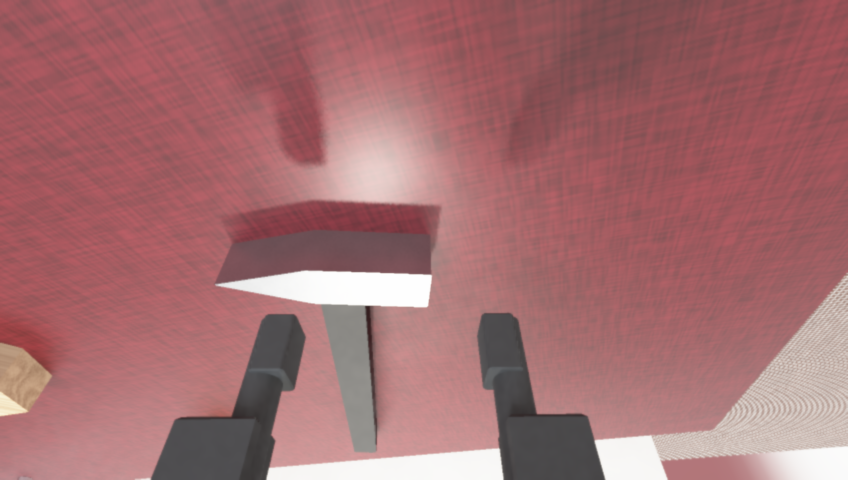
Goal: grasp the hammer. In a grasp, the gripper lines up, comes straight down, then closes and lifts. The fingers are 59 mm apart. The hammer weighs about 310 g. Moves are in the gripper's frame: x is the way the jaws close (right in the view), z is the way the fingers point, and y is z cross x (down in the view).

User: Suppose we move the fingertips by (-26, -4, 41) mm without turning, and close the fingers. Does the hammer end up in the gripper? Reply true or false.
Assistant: false

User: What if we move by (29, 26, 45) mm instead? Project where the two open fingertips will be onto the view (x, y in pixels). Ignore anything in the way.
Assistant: (397, 267) and (524, 266)

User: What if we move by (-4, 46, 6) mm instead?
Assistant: (320, 368) and (457, 367)
